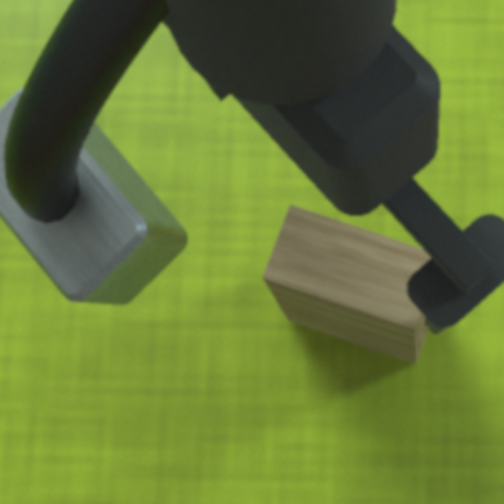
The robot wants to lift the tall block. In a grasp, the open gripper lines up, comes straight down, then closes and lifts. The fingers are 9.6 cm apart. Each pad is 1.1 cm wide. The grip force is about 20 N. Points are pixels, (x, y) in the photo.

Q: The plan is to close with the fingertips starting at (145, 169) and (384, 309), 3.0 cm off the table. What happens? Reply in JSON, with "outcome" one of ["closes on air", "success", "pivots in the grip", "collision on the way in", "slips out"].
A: {"outcome": "collision on the way in"}
